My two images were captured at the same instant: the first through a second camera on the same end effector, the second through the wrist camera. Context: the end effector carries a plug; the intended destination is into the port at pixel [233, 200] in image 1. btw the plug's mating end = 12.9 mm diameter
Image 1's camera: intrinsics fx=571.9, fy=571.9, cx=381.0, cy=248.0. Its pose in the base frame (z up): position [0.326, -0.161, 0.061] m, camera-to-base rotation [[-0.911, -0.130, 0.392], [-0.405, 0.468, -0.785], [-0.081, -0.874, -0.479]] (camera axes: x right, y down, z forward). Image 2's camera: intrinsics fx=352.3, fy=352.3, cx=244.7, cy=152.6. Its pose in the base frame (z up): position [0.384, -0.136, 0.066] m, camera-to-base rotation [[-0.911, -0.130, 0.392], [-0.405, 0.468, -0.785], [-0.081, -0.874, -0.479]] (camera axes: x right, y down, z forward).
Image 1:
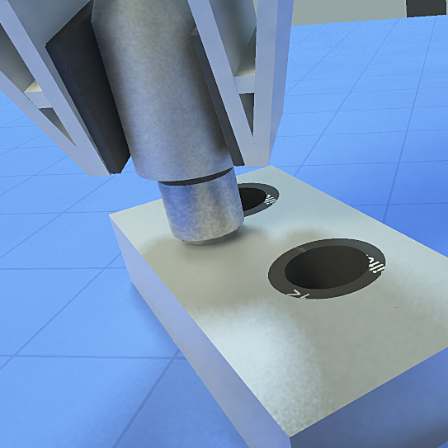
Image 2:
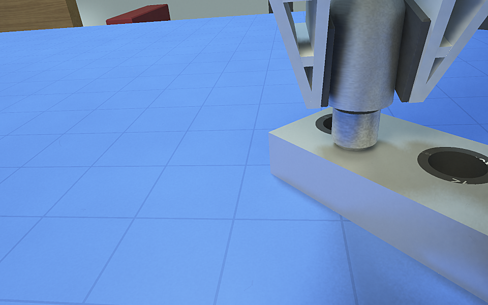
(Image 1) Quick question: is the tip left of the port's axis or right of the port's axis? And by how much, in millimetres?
left, 5.6 mm
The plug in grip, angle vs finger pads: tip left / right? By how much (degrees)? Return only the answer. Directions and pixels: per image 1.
0°
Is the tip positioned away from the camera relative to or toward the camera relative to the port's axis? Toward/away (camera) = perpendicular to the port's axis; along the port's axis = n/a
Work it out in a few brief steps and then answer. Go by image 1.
Image 1: tip at (210, 233), port at (233, 200)
Image 2: tip at (353, 143), port at (343, 123)
Let g be the gap along the axis, d the offset away from image 1's camera, and s the offset to the right in image 1
s ≈ -5.6 mm
In image 1 it looks -5.0 mm out along the axis: 0.93 g + 0.37 d + 0.01 s = -5.0
In image 2 it looks 3.1 mm across the axis (right is positive): -0.56 d + 0.83 s = 3.1
Solving: g = 0.2 mm, d = -13.8 mm
=> toward
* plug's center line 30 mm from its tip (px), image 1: (169, 63)
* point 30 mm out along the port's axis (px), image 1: (199, 48)
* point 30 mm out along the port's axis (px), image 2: (349, 29)
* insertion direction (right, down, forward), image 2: [0.08, 0.87, 0.48]
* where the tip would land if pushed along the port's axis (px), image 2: (353, 144)
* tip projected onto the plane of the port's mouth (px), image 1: (210, 234)
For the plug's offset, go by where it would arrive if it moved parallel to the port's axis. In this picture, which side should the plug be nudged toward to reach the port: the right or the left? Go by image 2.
It should be nudged toward the left.
